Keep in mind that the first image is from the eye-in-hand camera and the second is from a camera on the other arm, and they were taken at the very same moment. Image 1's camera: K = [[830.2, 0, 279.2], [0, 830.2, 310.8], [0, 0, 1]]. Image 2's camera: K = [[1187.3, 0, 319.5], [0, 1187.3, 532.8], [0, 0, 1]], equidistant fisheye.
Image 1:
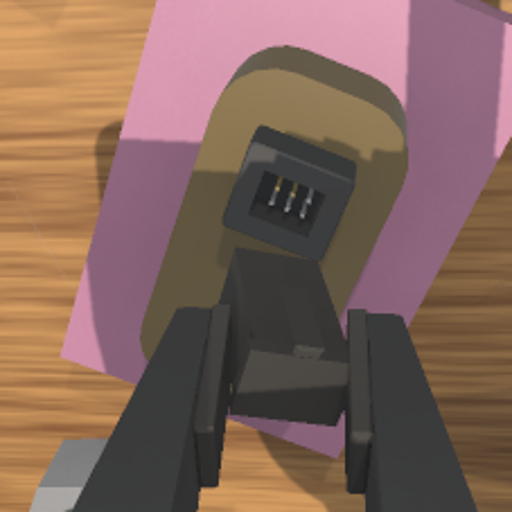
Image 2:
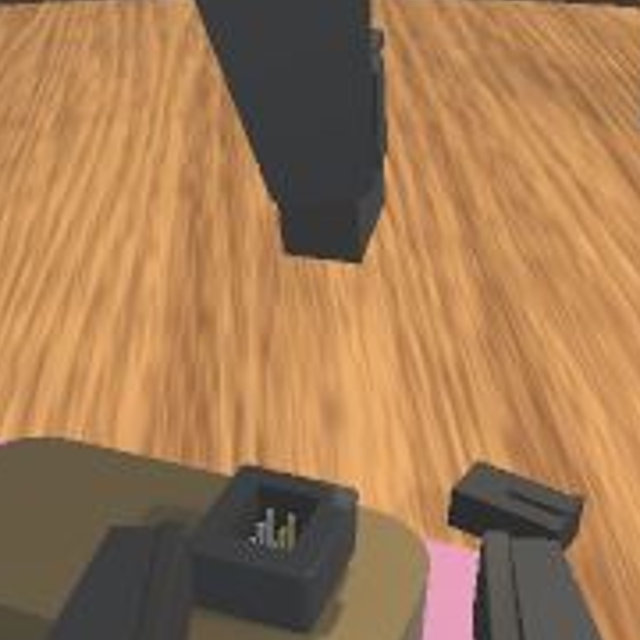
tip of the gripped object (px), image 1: [267, 280]
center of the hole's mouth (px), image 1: [286, 204]
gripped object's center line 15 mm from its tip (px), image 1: [285, 350]
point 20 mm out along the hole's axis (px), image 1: [272, 254]
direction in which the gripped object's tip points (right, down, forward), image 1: [-0.15, -0.57, 0.81]
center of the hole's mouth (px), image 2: [273, 515]
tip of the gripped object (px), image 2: [335, 228]
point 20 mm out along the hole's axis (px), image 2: [273, 383]
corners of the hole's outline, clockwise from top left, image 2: [258, 483], [322, 498], [290, 550], [223, 534]
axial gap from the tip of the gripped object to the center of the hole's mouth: 41.3 mm
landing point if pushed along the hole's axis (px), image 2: [327, 527]
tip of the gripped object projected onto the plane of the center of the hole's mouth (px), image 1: [299, 168]

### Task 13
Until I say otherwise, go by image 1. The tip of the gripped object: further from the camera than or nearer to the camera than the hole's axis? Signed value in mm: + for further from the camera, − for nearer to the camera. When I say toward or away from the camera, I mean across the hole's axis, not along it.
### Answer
-7.2

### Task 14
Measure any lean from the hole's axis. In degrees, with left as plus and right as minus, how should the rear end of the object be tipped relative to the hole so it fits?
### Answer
+16°

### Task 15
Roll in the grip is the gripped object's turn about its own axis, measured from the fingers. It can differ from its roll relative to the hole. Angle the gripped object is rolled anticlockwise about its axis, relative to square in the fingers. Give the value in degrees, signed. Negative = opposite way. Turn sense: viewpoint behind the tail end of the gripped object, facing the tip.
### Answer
-16
